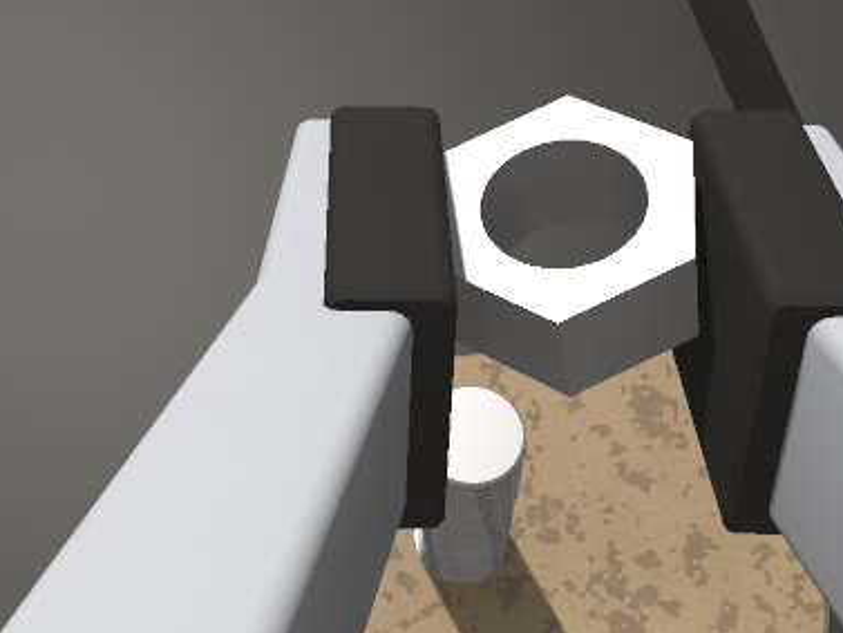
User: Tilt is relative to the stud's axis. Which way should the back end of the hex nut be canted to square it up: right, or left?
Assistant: It should be canted right.
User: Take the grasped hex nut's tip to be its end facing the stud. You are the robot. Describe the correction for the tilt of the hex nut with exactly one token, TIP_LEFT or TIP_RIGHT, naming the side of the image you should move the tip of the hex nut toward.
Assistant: TIP_LEFT
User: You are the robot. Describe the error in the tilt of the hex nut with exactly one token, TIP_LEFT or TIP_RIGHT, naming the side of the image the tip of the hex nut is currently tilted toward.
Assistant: TIP_RIGHT
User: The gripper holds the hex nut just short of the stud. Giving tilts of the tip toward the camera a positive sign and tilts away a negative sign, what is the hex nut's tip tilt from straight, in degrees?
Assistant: +8°
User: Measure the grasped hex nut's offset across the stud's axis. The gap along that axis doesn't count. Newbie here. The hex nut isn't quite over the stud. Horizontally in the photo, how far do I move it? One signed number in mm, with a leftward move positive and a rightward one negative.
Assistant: +7.1 mm
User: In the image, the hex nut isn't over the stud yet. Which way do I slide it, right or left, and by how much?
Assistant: Left, 7.1 mm
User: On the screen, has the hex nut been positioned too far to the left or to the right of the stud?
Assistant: It has been positioned too far to the right.
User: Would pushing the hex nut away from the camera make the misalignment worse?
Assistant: No
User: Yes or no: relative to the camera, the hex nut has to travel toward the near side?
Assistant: No
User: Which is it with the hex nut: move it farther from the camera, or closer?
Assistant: Move it farther from the camera, 1.5 mm.
